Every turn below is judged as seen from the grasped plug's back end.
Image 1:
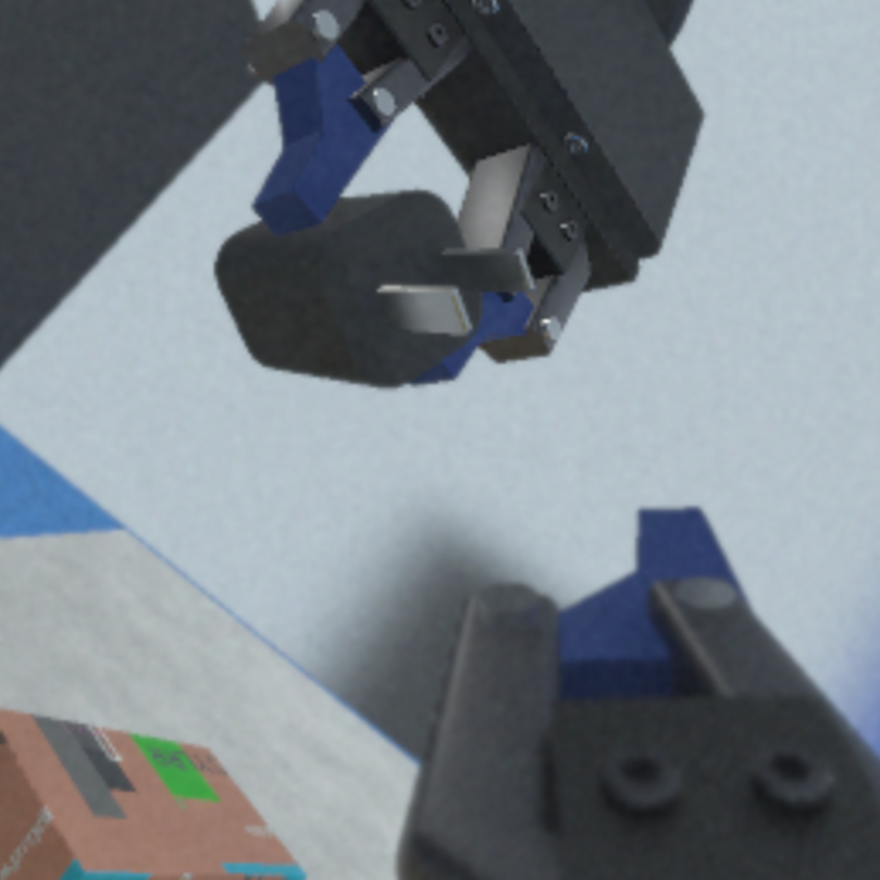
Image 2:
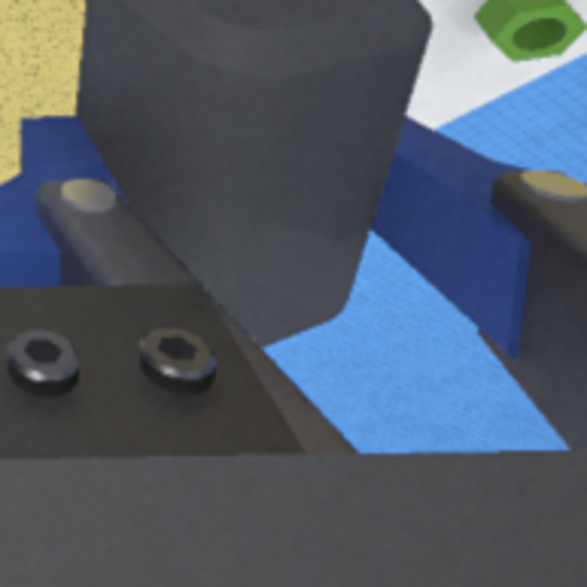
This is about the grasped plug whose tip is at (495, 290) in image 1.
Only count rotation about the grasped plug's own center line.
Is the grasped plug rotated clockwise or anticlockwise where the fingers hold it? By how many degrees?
19.8° anticlockwise

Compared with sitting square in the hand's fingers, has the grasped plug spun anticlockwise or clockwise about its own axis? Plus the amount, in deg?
19.8° anticlockwise
